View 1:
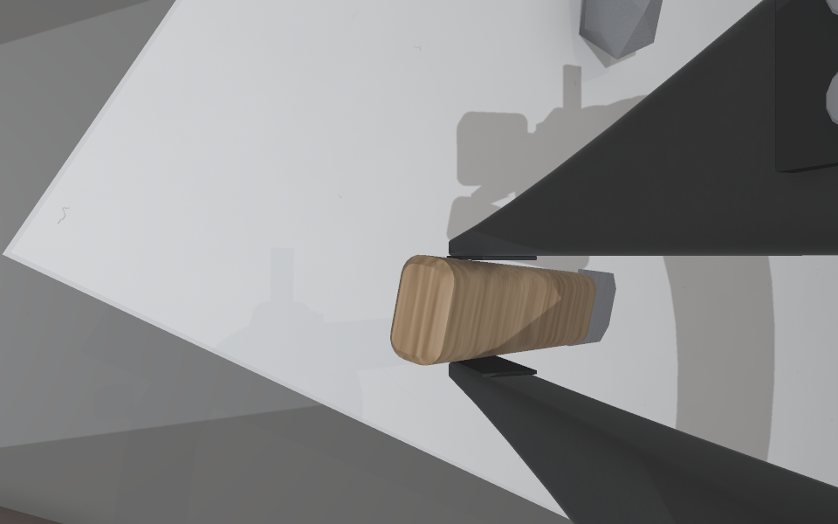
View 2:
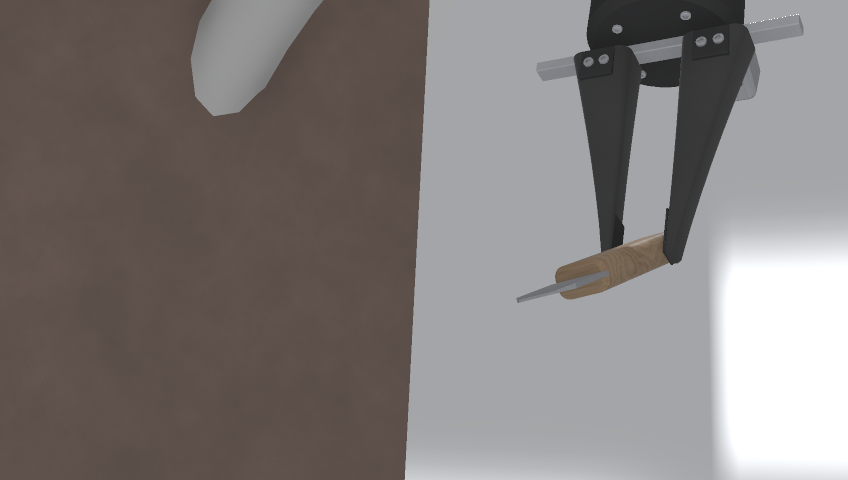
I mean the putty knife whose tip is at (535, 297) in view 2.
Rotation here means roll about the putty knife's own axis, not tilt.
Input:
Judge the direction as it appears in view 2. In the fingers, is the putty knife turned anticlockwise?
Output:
yes
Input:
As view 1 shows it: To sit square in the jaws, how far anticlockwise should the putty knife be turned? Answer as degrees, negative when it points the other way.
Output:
10.1
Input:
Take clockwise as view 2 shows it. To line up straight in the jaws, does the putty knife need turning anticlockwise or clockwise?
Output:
clockwise
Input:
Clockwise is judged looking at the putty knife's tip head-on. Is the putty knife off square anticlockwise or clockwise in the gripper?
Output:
anticlockwise
